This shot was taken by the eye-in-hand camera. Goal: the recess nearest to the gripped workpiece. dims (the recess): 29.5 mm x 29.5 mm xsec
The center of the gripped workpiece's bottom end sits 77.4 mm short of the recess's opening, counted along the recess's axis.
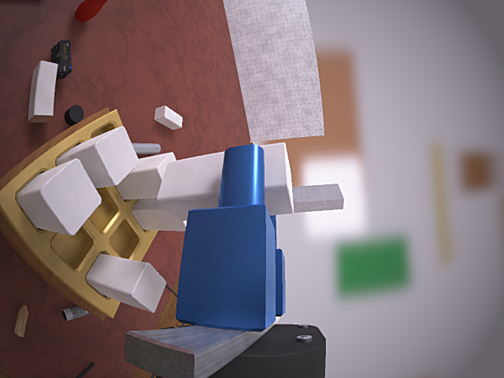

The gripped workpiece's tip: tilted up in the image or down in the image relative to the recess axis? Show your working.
Tip at (174, 192)
50 mm back along its center line: (256, 182)
If it were straight, that would be at (257, 185)
The difference has a component of 3.2 px up in the image
At about 1.97 px/mm, that's 3.2 / 1.97 = 1.6 mm
Its back end leans asin(1.6 / 50) = 2° that way, so its tip points down in the image
Answer: down
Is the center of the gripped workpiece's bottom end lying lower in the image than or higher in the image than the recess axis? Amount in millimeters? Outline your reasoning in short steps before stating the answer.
Tip at (174, 192), recess at (102, 207)
Gap along the axis ≈ 77.4 mm
Pushed straight in, it lands at (100, 198)
Its miss has a component of 9.7 px up in the image
Scale that way ≈ 1.25 px/mm
Offset = 9.7 / 1.25 = 7.8 mm
Answer: higher, 7.8 mm
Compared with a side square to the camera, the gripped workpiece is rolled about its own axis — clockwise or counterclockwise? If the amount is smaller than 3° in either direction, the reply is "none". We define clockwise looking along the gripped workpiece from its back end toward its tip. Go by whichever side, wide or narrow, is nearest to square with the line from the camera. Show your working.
Across its tip, its midline runs from (170, 212) to (179, 174)
Square to the camera, that would run from (177, 214) to (172, 170)
So it's rolled about 34° clockwise
Answer: clockwise
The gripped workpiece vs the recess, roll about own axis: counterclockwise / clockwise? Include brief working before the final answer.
Across its tip, its midline runs from (170, 212) to (179, 174)
Matched to the recess, that would run from (165, 206) to (183, 179)
So it's rolled about 23° counterclockwise
Answer: counterclockwise
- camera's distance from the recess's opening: 18.1 cm
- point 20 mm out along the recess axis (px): (117, 207)
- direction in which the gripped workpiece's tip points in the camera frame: [-0.97, 0.10, 0.24]
